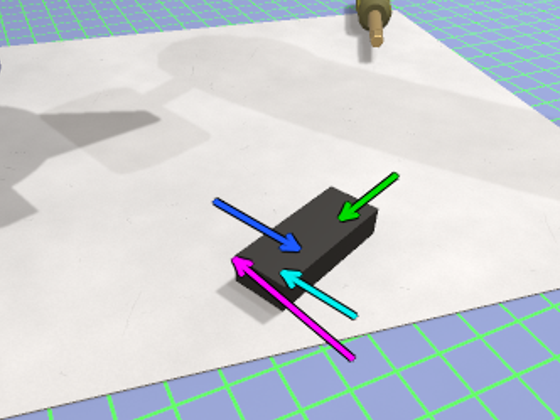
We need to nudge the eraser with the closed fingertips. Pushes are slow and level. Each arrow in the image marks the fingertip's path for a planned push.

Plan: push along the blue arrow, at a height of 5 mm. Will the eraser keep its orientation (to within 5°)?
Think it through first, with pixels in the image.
The push goes from (216, 201) to (297, 248).
In the image, it goes mostly right.
The center of mass is at (309, 243).
The push's line passes below the center of mass.
Pushing right, below the center of mass, turns it counterclockwise.
Answer: No.
